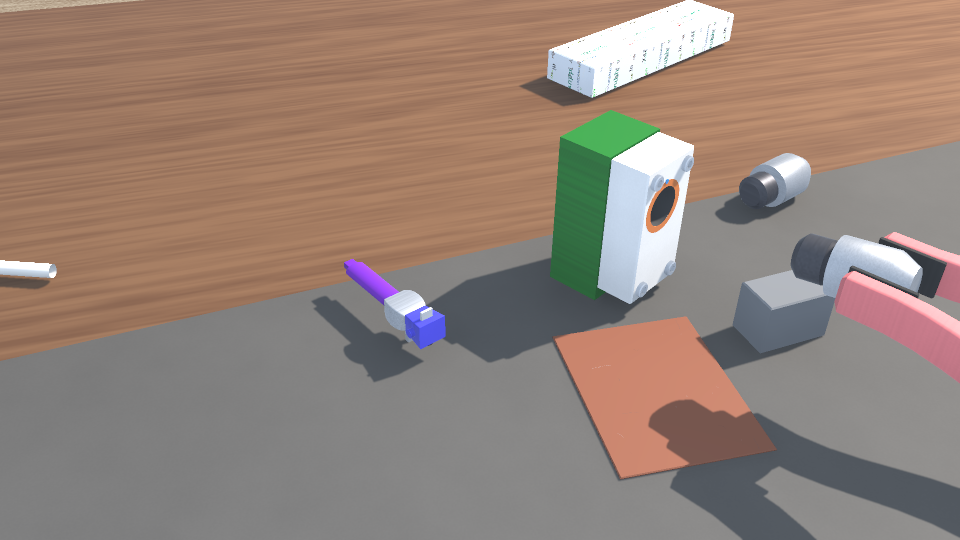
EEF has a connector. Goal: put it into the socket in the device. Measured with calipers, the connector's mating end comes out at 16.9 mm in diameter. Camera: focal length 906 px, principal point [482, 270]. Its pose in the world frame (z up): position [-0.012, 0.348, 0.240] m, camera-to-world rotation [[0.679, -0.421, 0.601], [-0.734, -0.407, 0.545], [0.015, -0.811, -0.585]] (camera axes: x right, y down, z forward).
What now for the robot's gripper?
Swing the connector's tail end 6.8° toward the bottom of the picture, pivoting on its leading end. Shift the connector 4 mm toward the bottom of the picture and 6 mm to the far side. Then slide it straight in.

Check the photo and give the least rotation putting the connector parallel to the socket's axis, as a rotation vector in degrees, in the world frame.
[6, 0, -3]

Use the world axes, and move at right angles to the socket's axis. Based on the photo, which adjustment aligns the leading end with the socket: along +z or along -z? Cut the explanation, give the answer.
-z

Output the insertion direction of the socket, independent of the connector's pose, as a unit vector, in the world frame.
[0.00, 1.00, 0.00]
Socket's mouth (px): [662, 206]
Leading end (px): [797, 253]
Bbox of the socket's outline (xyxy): [650, 185, 675, 226]
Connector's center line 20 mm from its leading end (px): [853, 270]
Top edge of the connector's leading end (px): [803, 238]
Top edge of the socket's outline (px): [672, 186]
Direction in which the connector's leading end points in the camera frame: [-0.76, -0.29, 0.57]
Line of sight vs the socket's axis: 65.3°
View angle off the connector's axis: 72.9°
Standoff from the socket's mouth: 59 mm
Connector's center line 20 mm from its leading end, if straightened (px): [850, 276]
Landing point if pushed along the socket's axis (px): [661, 195]
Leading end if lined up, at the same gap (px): [797, 265]
